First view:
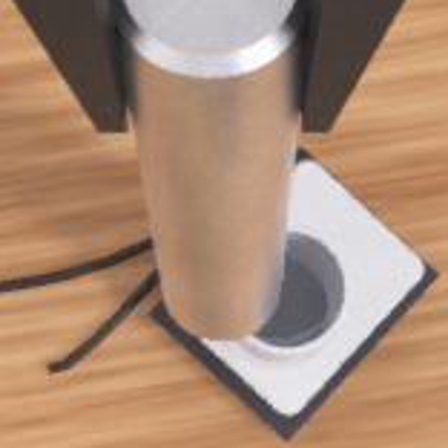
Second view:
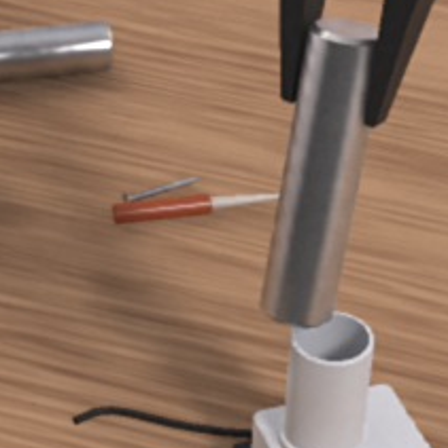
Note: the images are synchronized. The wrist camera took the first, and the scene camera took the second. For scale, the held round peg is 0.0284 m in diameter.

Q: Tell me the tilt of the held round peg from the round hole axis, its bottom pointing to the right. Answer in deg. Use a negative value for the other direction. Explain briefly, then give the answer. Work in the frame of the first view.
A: Bottom at (221, 288)
50 mm back along its center line: (218, 190)
If it were straight, that would be at (219, 261)
The difference has a component of 1.9 px to the left
At about 5.16 px/mm, that's 1.9 / 5.16 = 0.4 mm
Its upper end leans asin(0.4 / 50) = 0° that way
Answer: 0

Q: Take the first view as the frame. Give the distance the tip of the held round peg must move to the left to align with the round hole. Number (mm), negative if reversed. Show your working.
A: Bottom at (221, 288), round hole at (287, 289)
Gap along the axis ≈ 4.9 mm
Pushed straight in, it lands at (222, 290)
Its miss has a component of 65.0 px to the left
Scale that way ≈ 4.08 px/mm
Offset = 65.0 / 4.08 = 15.9 mm
Answer: -15.9

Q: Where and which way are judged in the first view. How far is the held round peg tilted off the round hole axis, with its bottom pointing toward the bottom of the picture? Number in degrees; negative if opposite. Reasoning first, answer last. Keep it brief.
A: Bottom at (221, 288)
50 mm back along its center line: (218, 190)
If it were straight, that would be at (219, 261)
The difference has a component of 72.5 px toward the top of the picture
At about 5.2 px/mm, that's 72.5 / 5.2 = 13.9 mm
Its upper end leans asin(13.9 / 50) = 16° that way, so its bottom points toward the bottom of the picture
Answer: 16
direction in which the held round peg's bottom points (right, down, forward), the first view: [0.01, 0.27, 0.96]
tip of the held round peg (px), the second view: (295, 314)
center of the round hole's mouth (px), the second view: (332, 336)
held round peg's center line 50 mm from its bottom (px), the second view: (318, 192)
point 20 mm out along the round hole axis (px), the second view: (336, 296)
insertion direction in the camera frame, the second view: [-0.03, 0.74, 0.67]
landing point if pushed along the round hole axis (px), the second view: (294, 323)

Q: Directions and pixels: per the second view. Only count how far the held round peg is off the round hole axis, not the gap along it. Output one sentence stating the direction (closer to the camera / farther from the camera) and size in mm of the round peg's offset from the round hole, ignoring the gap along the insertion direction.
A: The round peg is 5.9 mm farther from the camera.

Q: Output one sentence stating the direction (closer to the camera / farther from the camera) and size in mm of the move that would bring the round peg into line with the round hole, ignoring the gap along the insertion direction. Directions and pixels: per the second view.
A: Move it 5.9 mm closer to the camera.

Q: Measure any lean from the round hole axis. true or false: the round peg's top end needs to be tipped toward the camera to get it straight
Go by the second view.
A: true

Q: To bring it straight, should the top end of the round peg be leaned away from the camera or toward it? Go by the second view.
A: Lean it 15 degrees toward the camera.
